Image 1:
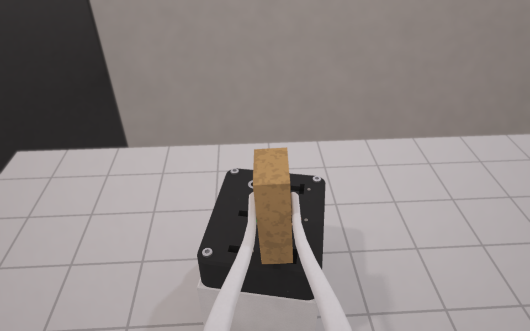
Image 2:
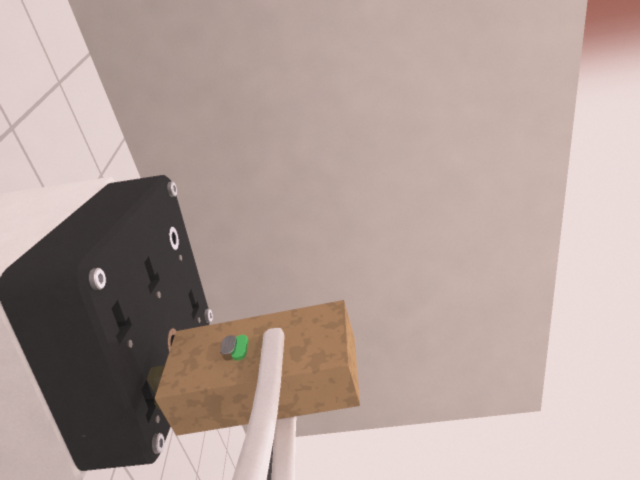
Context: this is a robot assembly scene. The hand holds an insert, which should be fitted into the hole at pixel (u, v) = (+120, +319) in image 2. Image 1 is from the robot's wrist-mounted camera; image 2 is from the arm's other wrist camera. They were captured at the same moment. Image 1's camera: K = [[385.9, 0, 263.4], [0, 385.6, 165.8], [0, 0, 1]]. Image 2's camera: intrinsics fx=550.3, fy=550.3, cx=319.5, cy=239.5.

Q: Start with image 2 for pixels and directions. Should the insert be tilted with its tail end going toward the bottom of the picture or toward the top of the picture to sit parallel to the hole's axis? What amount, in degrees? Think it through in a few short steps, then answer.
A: Leading end at [155, 385]
50 mm back along its center line: [339, 352]
If it were straight, that would be at [342, 363]
The difference has a component of 11.1 px toward the top of the picture
At about 4.0 px/mm, that's 11.1 / 4.0 = 2.8 mm
Its tail end leans asin(2.8 / 50) = 3° that way, so its leading end points toward the bottom of the picture
Answer: down, 3 degrees

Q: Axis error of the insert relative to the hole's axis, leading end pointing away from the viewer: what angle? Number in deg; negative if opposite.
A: 2

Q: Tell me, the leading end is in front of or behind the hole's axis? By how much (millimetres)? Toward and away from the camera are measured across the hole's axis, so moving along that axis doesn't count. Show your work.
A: Image 2: leading end at [155, 385], hole at [120, 319]
Image 1: leading end at [277, 251], hole at [237, 249]
Let g be the gap along the axis, d the offset away from image 2's camera, and s the offset downward in image 2
s ≈ 17.7 mm
In image 2 it looks 7.1 mm out along the axis: 0.9 g + 0.43 d - 0.03 s = 7.1
In image 1 it looks 19.2 mm across the axis (right is positive): 0.74 d + 0.67 s = 19.2
Solving: g = 3.7 mm, d = 9.9 mm
Answer: behind, 9.9 mm

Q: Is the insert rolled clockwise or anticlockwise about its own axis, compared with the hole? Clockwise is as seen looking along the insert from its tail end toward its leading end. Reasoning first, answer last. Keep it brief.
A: Across its leading end, its midline runs from [148, 373] to [161, 395]
Matched to the hole, that would run from [149, 372] to [160, 397]
So it's rolled about 9° anticlockwise
Answer: anticlockwise

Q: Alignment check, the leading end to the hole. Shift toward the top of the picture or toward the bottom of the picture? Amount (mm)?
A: up, 17.7 mm

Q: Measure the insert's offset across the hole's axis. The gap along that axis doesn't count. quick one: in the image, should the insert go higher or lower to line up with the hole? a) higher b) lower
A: a
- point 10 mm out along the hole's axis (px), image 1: [236, 236]
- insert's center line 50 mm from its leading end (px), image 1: [271, 171]
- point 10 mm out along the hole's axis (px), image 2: [158, 314]
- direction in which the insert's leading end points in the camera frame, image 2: [-0.97, 0.20, 0.12]
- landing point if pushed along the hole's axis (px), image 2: [141, 386]
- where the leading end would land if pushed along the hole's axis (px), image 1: [277, 256]

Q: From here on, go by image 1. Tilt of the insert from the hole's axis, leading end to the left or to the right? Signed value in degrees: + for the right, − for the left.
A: 4

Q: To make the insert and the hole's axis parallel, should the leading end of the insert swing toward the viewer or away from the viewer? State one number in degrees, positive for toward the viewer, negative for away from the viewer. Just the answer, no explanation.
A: 0

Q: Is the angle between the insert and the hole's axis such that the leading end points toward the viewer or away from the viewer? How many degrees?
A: 0 degrees
